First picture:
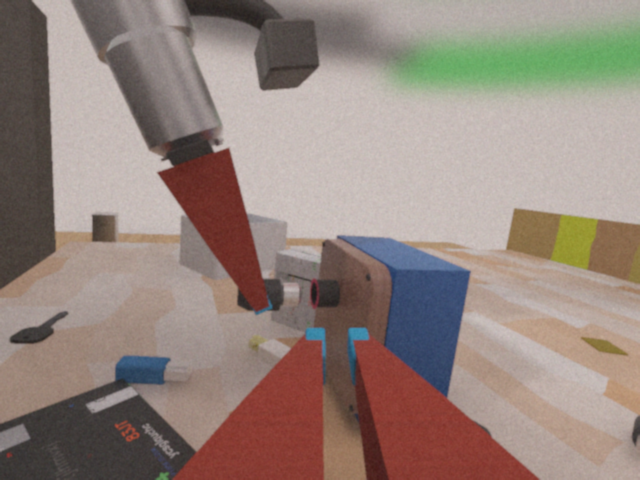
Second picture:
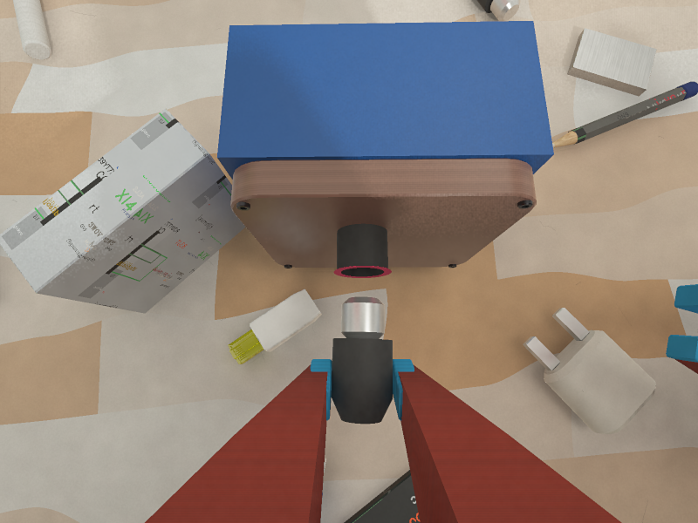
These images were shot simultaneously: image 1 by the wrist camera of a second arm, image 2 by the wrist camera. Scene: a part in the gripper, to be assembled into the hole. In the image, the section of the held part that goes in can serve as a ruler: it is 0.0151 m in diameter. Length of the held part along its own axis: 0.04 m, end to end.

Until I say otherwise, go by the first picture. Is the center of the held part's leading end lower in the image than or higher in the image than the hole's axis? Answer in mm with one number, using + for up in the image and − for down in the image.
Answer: -0.9
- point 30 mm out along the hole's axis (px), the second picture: (363, 359)
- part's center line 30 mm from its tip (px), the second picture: (361, 388)
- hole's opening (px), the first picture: (314, 293)
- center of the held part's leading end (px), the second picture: (363, 298)
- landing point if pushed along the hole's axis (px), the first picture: (314, 294)
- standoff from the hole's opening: 9.4 mm
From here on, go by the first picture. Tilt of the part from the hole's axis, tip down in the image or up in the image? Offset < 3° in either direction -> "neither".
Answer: neither
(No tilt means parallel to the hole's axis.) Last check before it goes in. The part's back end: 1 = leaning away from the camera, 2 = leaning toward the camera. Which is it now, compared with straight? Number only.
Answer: 1
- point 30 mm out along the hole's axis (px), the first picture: (268, 293)
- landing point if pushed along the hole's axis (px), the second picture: (363, 272)
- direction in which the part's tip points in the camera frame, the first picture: [0.96, 0.05, 0.27]
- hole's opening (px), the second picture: (362, 272)
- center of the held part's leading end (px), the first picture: (300, 294)
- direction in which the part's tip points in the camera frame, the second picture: [0.03, -0.97, 0.24]
